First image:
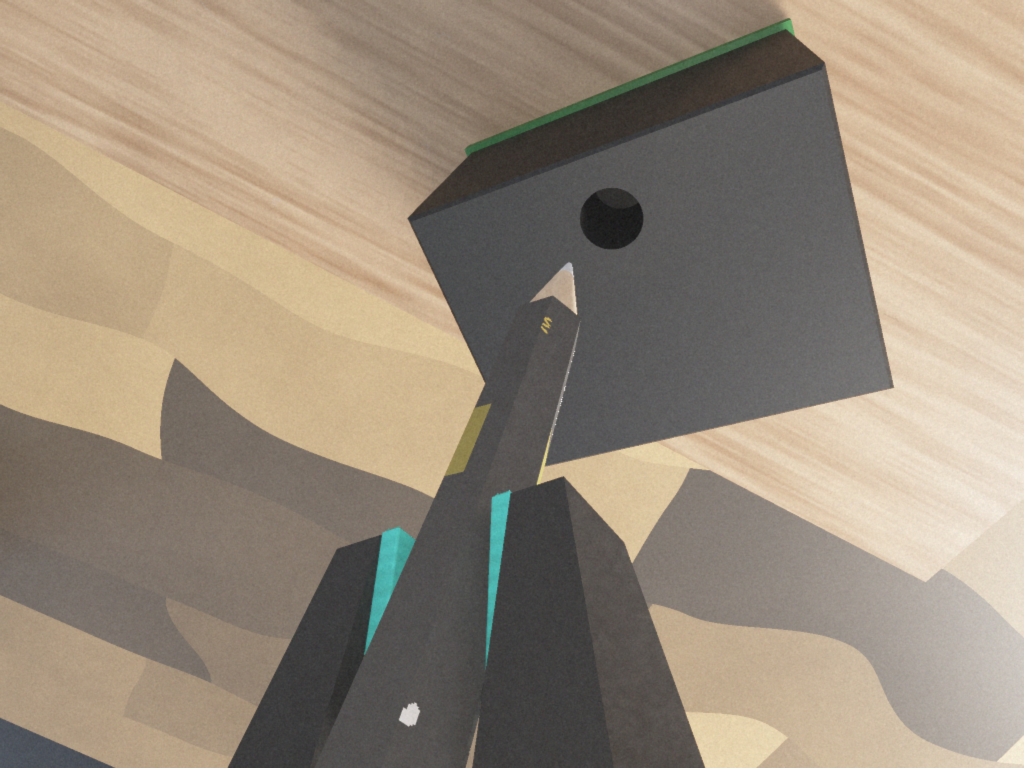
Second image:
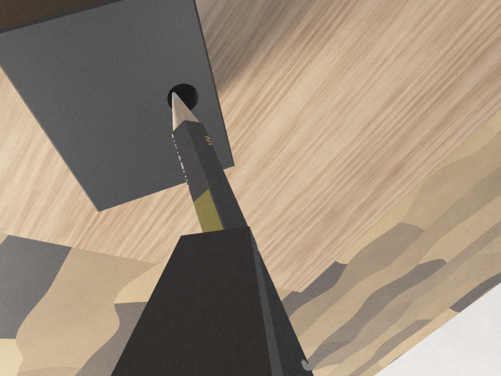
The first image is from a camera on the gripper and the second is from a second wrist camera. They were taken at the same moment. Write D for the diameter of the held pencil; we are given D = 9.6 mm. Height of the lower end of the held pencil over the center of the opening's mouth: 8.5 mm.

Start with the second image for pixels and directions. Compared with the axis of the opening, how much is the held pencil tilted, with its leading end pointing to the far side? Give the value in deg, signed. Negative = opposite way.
0.0
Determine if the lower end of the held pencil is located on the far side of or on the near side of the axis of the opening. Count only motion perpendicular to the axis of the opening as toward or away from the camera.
near side
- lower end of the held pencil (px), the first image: (569, 265)
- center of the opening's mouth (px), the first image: (611, 219)
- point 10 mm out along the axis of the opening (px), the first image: (606, 239)
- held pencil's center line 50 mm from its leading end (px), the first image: (508, 438)
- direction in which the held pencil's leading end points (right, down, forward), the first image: [0.19, -0.49, 0.85]
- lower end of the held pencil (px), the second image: (173, 93)
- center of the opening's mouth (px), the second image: (183, 98)
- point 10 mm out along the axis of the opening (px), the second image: (189, 113)
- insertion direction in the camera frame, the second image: [-0.32, -0.64, 0.70]
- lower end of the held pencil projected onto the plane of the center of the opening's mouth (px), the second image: (169, 80)
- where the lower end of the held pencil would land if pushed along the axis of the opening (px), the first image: (575, 247)
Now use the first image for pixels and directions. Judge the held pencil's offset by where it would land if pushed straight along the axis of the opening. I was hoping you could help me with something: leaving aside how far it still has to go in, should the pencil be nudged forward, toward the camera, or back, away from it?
forward
